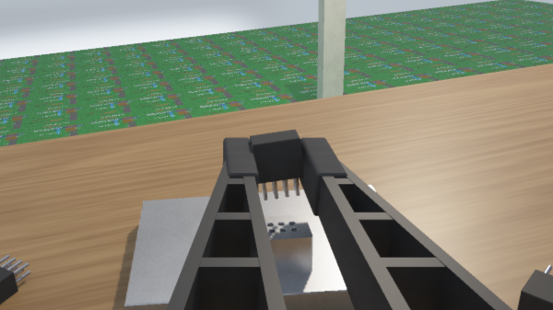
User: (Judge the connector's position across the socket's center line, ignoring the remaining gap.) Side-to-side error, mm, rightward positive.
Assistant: 1.6 mm
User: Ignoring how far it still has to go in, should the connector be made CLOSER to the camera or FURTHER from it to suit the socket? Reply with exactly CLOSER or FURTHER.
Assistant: CLOSER
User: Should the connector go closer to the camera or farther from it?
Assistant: Closer
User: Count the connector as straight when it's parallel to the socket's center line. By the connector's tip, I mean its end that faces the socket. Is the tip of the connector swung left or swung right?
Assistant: It's swung right.
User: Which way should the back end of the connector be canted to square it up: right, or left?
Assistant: It should be canted right.
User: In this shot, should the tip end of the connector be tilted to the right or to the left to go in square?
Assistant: It should be tilted to the left.
